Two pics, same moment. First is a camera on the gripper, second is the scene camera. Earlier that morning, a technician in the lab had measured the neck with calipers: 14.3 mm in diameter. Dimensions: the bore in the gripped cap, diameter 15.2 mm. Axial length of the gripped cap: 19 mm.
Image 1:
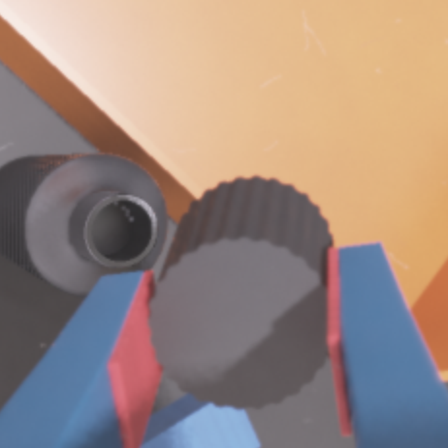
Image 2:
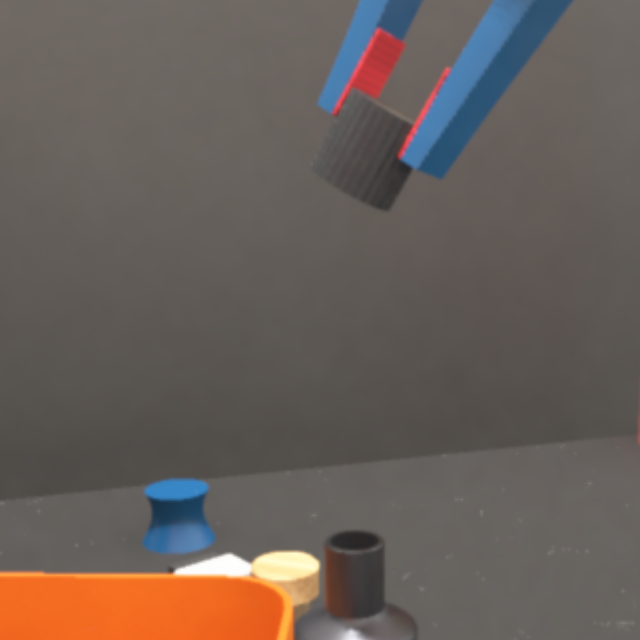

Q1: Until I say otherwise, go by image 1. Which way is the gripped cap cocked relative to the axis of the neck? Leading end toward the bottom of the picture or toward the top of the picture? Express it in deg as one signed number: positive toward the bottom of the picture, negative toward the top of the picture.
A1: -19
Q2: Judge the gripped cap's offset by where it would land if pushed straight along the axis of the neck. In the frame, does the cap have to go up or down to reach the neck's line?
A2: It has to go down in the frame.
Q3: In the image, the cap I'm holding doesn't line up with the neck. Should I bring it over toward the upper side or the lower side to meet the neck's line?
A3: lower
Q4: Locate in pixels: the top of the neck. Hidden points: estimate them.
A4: x=122, y=230
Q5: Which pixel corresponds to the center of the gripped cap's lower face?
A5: x=254, y=251
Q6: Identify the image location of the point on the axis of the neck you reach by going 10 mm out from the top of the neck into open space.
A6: x=134, y=233
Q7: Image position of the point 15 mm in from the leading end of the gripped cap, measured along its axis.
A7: x=244, y=307
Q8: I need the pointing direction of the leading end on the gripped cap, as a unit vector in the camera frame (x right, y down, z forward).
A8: [-0.04, -0.19, 0.98]
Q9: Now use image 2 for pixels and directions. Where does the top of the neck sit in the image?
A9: x=354, y=540
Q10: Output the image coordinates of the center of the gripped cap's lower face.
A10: x=350, y=188
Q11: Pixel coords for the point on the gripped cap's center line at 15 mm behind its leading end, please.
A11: x=383, y=127
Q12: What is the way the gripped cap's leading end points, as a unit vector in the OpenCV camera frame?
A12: [-0.48, 0.84, 0.25]
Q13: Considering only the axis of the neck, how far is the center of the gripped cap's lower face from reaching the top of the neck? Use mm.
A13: 83.1 mm
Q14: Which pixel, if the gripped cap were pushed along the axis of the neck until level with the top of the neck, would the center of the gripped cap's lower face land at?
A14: x=354, y=546
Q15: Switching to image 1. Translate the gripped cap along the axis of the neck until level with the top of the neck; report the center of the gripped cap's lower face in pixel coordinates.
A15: x=108, y=219
